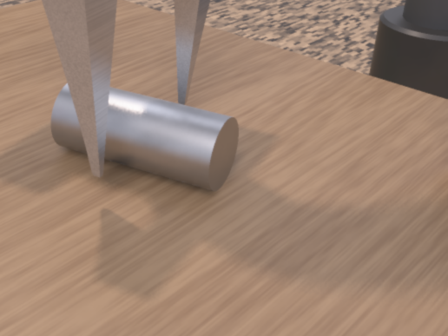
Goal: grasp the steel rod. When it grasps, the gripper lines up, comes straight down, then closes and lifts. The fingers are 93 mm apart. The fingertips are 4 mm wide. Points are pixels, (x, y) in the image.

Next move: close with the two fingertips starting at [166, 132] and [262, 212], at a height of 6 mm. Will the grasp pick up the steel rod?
No
